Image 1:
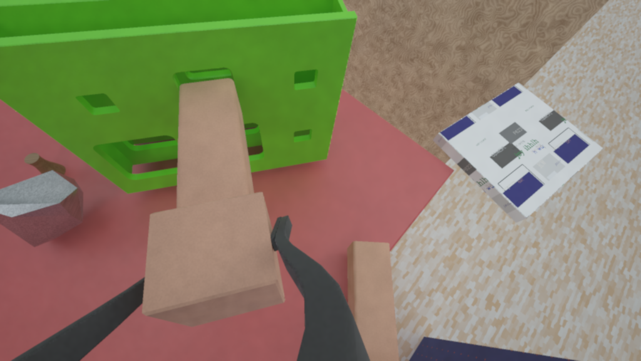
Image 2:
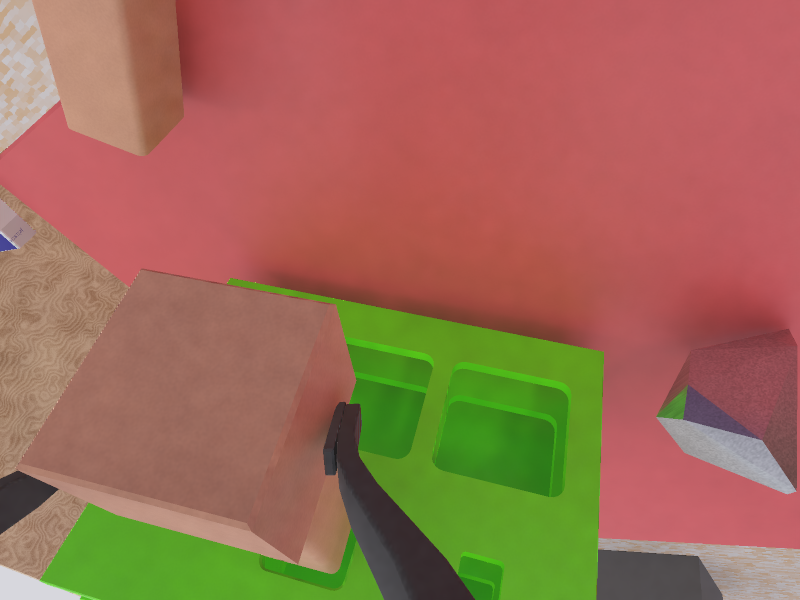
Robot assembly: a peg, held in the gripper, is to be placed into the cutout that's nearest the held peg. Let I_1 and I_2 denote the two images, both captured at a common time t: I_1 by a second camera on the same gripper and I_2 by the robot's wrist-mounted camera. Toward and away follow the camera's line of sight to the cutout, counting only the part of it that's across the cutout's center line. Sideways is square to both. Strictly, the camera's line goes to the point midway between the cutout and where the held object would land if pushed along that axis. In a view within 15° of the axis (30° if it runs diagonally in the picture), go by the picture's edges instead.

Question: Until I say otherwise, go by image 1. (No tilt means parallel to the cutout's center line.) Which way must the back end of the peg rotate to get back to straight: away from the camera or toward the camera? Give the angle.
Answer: Away from the camera, 6.5°

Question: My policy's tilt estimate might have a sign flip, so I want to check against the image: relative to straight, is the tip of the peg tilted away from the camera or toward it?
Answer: The tip is tilted away from the camera.

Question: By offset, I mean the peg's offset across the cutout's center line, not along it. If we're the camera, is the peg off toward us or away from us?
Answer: away from us

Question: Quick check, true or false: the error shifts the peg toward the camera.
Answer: False

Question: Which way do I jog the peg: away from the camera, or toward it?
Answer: toward

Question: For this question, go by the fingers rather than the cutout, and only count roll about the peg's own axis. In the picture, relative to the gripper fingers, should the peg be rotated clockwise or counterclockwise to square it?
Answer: It should be rotated counterclockwise.

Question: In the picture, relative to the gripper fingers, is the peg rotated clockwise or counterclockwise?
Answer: It's rotated clockwise.

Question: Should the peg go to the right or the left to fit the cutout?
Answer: It should go to the left.
